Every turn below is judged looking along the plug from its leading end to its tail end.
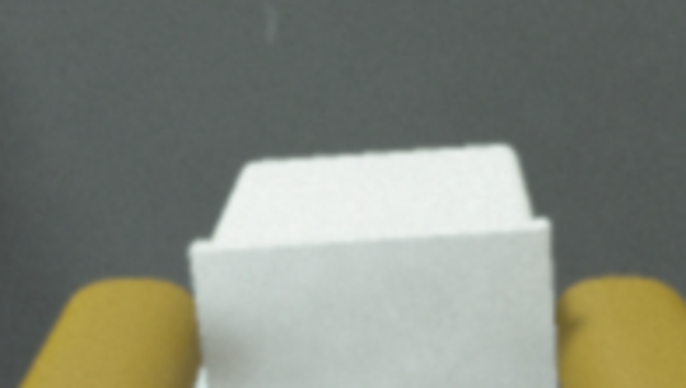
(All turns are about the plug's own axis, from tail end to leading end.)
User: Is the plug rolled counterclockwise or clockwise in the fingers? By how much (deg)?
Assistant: 4 degrees clockwise
